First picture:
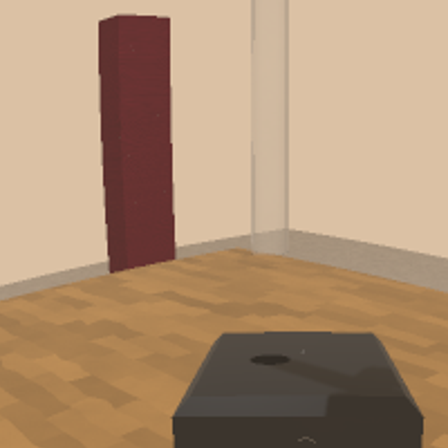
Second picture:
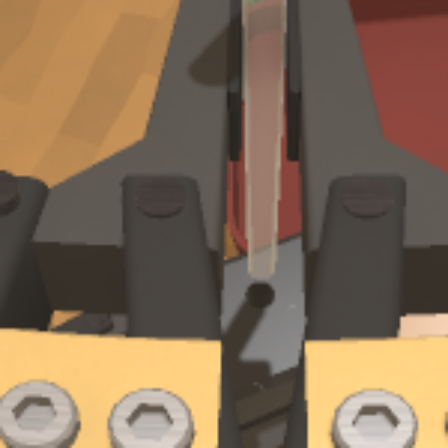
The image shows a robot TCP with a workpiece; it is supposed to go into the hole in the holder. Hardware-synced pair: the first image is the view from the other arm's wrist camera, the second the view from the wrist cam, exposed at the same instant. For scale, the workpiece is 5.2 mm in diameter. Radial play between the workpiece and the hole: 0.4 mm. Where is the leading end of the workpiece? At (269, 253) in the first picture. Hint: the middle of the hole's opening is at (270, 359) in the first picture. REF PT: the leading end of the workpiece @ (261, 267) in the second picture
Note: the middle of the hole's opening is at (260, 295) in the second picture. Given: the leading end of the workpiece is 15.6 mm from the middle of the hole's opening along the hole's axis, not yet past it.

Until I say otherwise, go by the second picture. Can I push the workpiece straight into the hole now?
Yes. It's lined up and straight, so guide it straight in.
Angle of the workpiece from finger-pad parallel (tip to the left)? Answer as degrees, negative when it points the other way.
0
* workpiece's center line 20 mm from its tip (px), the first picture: (269, 113)
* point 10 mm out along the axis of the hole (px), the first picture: (269, 292)
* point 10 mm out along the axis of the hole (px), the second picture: (260, 277)
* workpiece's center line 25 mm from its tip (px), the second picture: (262, 211)
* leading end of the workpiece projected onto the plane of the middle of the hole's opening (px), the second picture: (261, 295)
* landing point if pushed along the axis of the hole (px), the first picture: (271, 359)
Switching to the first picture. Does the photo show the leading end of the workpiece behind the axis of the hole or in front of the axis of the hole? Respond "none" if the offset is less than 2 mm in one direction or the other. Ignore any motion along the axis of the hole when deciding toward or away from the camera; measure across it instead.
none
